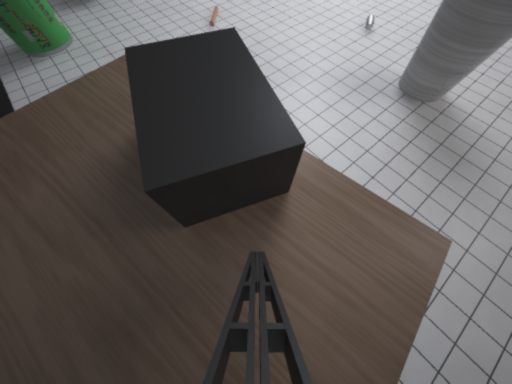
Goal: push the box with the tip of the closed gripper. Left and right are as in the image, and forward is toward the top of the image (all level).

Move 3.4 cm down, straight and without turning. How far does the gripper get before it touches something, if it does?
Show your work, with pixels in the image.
Path of the gripper's tip: [257, 256] to [256, 263]
Height above the table: 4.6 cm to 1.3 cm
Nothing is in the way.
Answer: All the way
